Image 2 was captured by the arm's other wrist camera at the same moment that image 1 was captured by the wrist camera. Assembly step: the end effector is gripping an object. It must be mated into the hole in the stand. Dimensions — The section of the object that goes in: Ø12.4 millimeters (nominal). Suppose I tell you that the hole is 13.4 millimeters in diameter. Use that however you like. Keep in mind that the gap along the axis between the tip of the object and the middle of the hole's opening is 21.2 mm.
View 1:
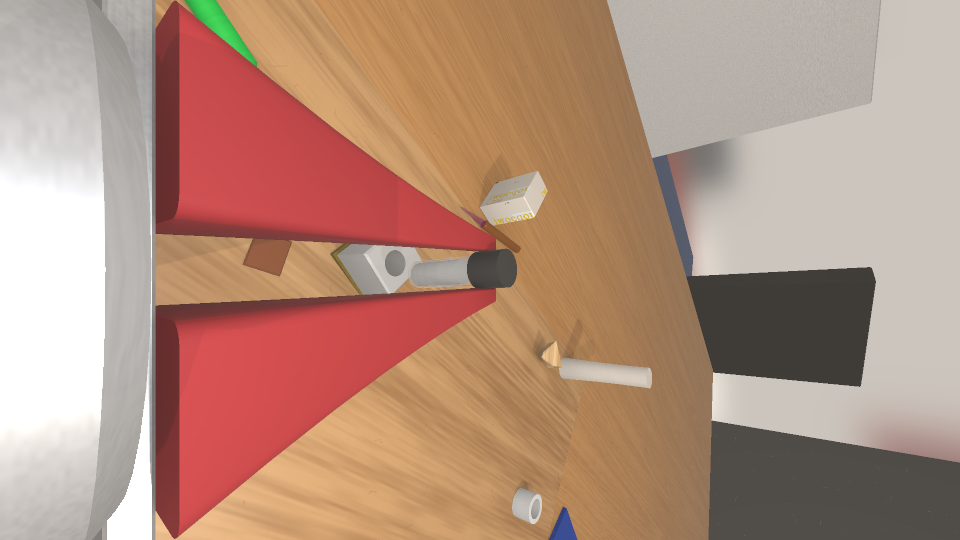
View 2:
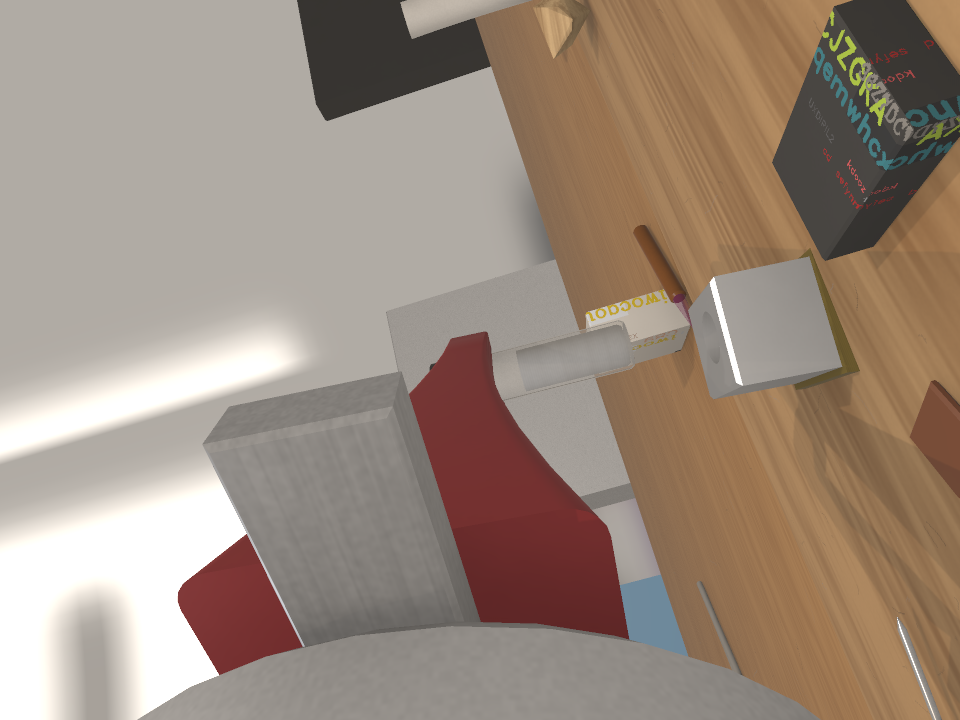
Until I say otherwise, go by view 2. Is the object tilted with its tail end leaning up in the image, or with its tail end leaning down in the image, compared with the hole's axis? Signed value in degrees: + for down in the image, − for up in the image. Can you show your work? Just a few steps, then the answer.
Leading end at (628, 343)
30 mm back along its center line: (510, 373)
If it were straight, that would be at (508, 367)
The difference has a component of 6.3 px down in the image
At about 4.01 px/mm, that's 6.3 / 4.01 = 1.6 mm
Its tail end leans asin(1.6 / 30) = 3° that way, so its leading end points up in the image
Answer: 3
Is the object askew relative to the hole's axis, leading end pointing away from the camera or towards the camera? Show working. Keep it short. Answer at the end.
If it were straight, the object would be seen about 82° from end-on
It's seen about 84° from end-on
Its tail end leans 84 - 82 = 2° away from the camera, so its leading end points towards the camera
Answer: Towards
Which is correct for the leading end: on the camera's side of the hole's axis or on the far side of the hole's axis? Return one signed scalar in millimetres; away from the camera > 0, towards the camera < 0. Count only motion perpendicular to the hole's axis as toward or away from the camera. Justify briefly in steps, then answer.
View 2: leading end at (628, 343), hole at (710, 337)
View 1: leading end at (417, 274), hole at (395, 263)
Let g be the gap along the axis, d the offset away from view 2's camera, and s the offset downward in view 2
s ≈ -2.6 mm
In view 2 it looks 18.7 mm out along the axis: 0.97 g + 0.25 d = 18.7
In view 1 it looks 9.6 mm out along the axis: 0.65 g + 0.69 d - 0.33 s = 9.6
Solving: g = 21.1 mm, d = -7.3 mm
Answer: -7.3
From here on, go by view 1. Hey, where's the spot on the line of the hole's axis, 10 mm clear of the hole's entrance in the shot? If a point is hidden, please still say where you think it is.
(408, 263)
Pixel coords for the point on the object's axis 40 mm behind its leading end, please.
(488, 269)
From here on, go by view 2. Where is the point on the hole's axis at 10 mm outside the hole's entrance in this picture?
(671, 345)
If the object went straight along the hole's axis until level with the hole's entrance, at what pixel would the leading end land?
(716, 325)
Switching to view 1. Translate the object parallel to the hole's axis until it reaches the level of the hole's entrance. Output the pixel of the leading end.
(387, 274)
